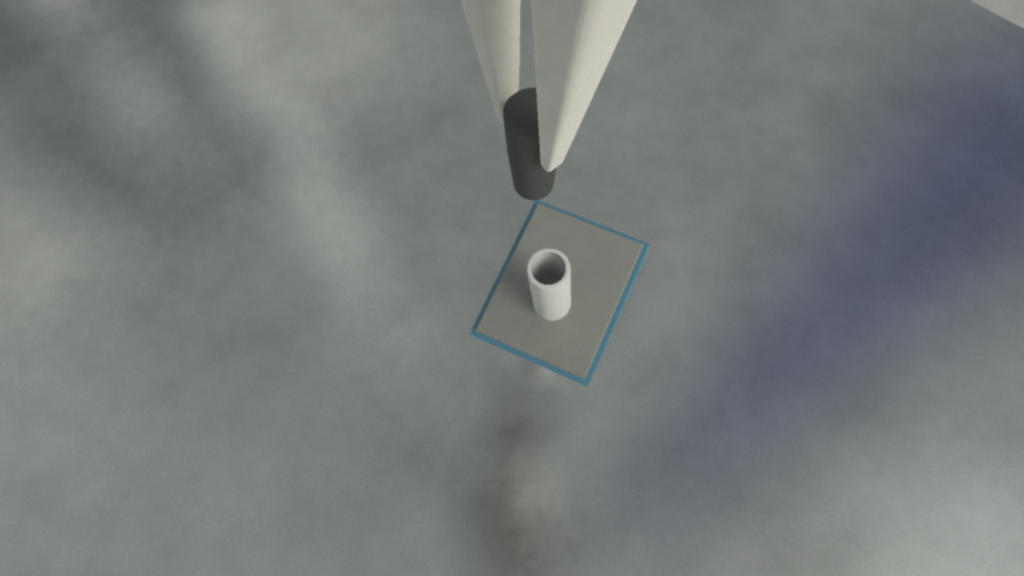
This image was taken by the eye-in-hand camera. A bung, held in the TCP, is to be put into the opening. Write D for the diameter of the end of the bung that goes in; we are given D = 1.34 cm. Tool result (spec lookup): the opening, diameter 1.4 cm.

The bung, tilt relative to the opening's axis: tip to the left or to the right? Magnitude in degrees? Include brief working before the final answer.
Tip at x=533, y=182
30 mm back along its center line: x=533, y=119
If it were straight, that would be at x=526, y=125
The difference has a component of 7.3 px to the right
At about 4.22 px/mm, that's 7.3 / 4.22 = 1.7 mm
Its tail end leans asin(1.7 / 30) = 3° that way, so its tip points to the left
So: 3° left

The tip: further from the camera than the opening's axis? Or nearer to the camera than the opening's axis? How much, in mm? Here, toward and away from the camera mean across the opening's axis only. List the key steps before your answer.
Tip at x=533, y=182, opening at x=548, y=268
Gap along the axis ≈ 83.1 mm
Pushed straight in, it lands at x=545, y=277
Its miss has a component of 8.7 px nearer to the camera
Scale that way ≈ 2.39 px/mm
Offset = 8.7 / 2.39 = 3.6 mm
So: 3.6 mm nearer

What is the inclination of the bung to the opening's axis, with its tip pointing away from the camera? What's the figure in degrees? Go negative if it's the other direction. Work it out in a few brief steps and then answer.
Tip at x=533, y=182
30 mm back along its center line: x=533, y=119
If it were straight, that would be at x=526, y=125
The difference has a component of 5.2 px further from the camera
At about 3.68 px/mm, that's 5.2 / 3.68 = 1.4 mm
Its tail end leans asin(1.4 / 30) = 3° that way, so its tip points nearer to the camera
So: -3
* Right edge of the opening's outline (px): x=566, y=266
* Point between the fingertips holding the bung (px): x=529, y=141
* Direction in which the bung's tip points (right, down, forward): [0.02, 0.37, 0.93]
